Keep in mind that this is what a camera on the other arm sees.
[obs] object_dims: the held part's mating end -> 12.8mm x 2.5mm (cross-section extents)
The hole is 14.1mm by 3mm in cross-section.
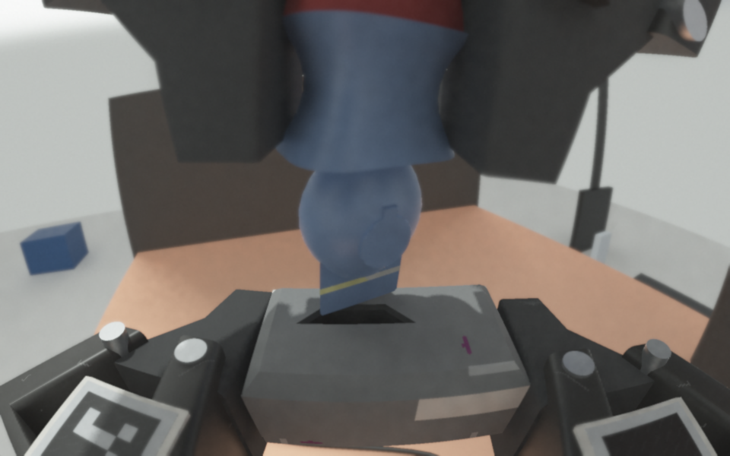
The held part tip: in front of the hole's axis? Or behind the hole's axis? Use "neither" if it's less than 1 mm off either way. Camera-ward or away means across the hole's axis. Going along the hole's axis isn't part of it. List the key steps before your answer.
Leading end at (356,298), hole at (355,314)
Gap along the axis ≈ 1.1 mm
Pushed straight in, it lands at (356,303)
Its miss has a component of 10.6 px away from the viewer
Scale that way ≈ 4.49 px/mm
Offset = 10.6 / 4.49 = 2.4 mm
So: Behind

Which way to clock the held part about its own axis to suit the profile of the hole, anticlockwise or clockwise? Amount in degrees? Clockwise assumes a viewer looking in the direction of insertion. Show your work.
Across its leading end, its midline runs from (321,309) to (388,287)
Matched to the hole, that would run from (317,296) to (394,299)
So it's rolled about 30° anticlockwise
So: Clockwise, 30 deg

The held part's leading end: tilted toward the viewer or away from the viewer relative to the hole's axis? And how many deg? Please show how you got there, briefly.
If it were straight, the held part would be seen about 50° from end-on
It's seen about 49° from end-on
Its tail end leans 50 - 49 = 1° toward the viewer, so its leading end points away from the viewer
So: Away, 1 deg

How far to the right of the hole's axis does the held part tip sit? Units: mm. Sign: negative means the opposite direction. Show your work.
Leading end at (356,298), hole at (355,314)
Gap along the axis ≈ 1.1 mm
Pushed straight in, it lands at (356,303)
Its miss has a component of 0.9 px to the right
Scale that way ≈ 6.8 px/mm
Offset = 0.9 / 6.8 = 0.1 mm
So: 0.1

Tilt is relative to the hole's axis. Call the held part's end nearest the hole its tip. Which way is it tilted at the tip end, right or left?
left

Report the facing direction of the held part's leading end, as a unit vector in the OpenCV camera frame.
[-0.08, 0.87, 0.48]

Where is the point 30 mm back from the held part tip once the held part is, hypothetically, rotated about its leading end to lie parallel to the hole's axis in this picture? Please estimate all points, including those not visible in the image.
(352,82)
